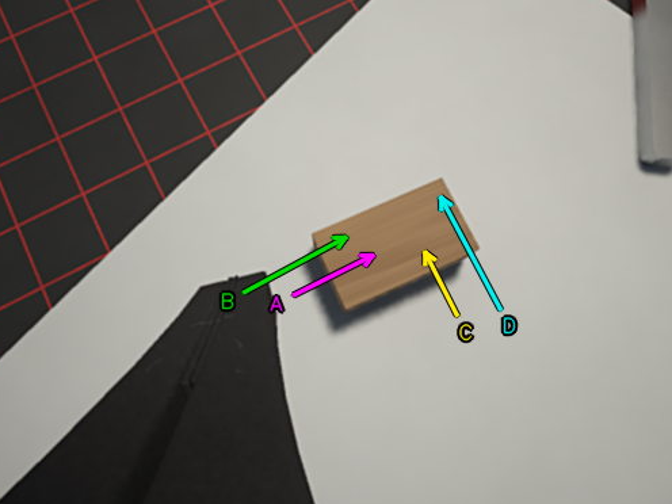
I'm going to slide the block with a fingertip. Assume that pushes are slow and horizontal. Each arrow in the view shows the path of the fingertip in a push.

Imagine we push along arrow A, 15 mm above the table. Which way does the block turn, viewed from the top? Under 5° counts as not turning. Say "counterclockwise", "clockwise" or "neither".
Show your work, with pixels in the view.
The push goes from (294, 295) to (372, 255).
In the view, it goes mostly right.
The center of mass is at (391, 247).
The push's line passes through the center of mass.
Pushing right, through the center of mass, slides it with almost no turn.
Answer: neither
